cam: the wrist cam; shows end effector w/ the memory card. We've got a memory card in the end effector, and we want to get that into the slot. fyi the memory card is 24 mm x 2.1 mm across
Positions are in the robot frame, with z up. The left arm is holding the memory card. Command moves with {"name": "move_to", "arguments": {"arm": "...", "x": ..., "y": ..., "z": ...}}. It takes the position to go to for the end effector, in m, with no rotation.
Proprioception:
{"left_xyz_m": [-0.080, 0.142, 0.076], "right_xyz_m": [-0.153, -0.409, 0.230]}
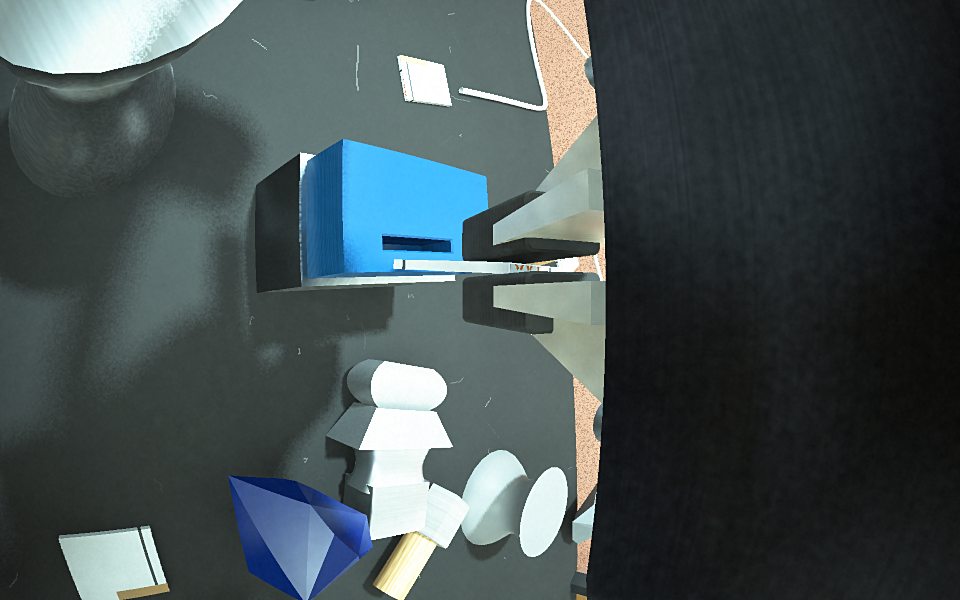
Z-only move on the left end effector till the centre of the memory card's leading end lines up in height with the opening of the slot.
{"name": "move_to", "arguments": {"arm": "left", "x": -0.080, "y": 0.142, "z": 0.070}}
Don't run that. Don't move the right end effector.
{"name": "move_to", "arguments": {"arm": "right", "x": -0.153, "y": -0.409, "z": 0.230}}
